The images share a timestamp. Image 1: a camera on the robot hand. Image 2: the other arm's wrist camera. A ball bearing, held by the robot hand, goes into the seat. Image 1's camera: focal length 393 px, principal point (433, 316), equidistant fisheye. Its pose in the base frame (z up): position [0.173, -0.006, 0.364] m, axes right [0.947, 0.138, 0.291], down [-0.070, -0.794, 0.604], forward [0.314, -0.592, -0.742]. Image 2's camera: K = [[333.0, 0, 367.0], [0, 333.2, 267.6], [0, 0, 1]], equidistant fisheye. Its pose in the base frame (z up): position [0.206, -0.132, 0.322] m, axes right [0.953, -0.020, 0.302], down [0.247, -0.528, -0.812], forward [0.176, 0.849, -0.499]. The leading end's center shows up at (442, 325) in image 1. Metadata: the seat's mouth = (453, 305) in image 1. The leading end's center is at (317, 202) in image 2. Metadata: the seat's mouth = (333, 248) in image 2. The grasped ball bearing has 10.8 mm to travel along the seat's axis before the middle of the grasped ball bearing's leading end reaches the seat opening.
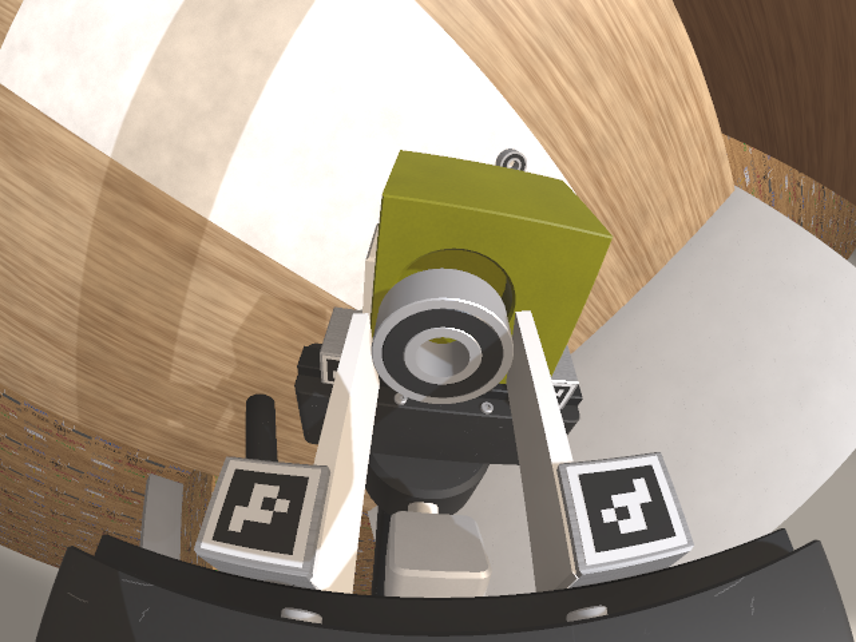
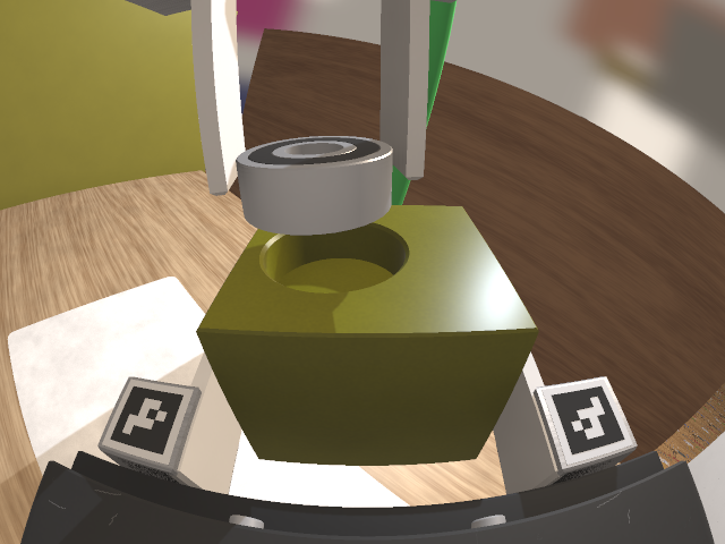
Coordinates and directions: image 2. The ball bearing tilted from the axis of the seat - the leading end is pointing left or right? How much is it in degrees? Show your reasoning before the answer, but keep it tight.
Leading end at (317, 202)
10 mm back along its center line: (314, 157)
If it were straight, that would be at (314, 157)
The difference has a component of 0.0 px left
At about 4.9 px/mm, that's 0.0 / 4.9 = 0.0 mm
Its rear end leans asin(0.0 / 10) = 0° that way
So: 0°
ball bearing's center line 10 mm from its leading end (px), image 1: (442, 352)
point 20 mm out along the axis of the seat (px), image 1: (455, 355)
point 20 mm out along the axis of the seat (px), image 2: (329, 161)
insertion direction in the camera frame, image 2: [0.00, 0.85, 0.53]
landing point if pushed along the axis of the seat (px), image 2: (320, 246)
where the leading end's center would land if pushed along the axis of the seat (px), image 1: (441, 300)
